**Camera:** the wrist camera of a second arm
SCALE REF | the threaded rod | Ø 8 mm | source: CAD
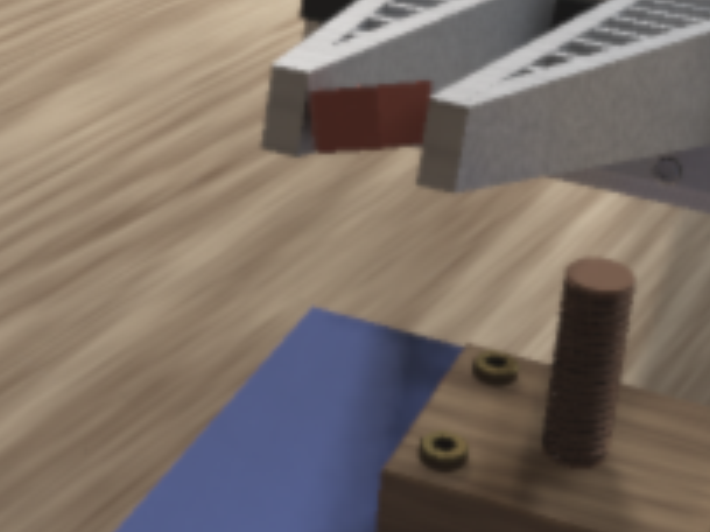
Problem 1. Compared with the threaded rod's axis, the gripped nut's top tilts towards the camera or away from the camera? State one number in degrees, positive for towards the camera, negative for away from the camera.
-22
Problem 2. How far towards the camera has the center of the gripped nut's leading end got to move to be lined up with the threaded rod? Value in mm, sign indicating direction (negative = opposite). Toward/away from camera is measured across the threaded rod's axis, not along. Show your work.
Lower end at [374, 147], threaded rod at [600, 273]
Gap along the axis ≈ 9.6 mm
Pushed straight on, it lands at [368, 224]
Its miss has a component of 23.3 px away from the camera
Scale that way ≈ 4.35 px/mm
Offset = 23.3 / 4.35 = 5.4 mm
Answer: 5.4
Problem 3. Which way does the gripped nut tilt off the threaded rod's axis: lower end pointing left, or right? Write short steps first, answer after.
Lower end at [374, 147]
10 mm back along its center line: [366, 56]
If it were straight, that would be at [380, 63]
The difference has a component of 17.5 px left
At about 9.25 px/mm, that's 17.5 / 9.25 = 1.9 mm
Its top leans asin(1.9 / 10) = 11° that way, so its lower end points right
Answer: Right
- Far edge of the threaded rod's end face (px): [600, 256]
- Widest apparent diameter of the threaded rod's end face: 71 px
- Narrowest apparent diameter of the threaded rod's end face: 34 px
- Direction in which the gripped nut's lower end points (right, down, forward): [0.09, 0.99, 0.07]
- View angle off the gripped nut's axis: 88 degrees
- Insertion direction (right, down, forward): [-0.07, 0.89, 0.46]
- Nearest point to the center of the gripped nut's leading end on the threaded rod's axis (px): [612, 194]
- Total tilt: 25 degrees
